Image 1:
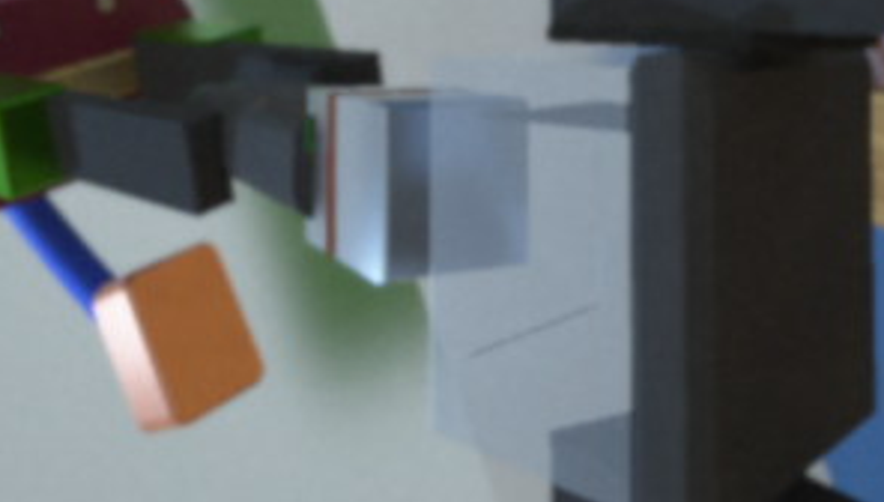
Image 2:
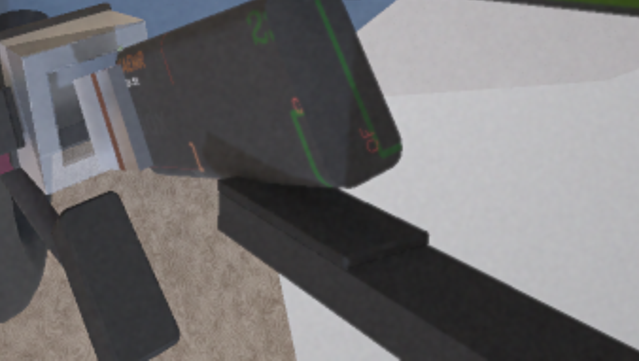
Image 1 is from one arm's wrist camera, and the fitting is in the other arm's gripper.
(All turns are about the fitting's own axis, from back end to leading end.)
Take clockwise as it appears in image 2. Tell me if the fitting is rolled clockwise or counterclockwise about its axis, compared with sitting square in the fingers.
counterclockwise
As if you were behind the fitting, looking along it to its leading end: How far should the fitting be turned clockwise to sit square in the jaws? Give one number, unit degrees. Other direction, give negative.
+13.6
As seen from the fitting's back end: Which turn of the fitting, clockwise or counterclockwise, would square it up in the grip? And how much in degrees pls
13.6° clockwise
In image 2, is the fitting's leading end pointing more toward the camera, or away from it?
away
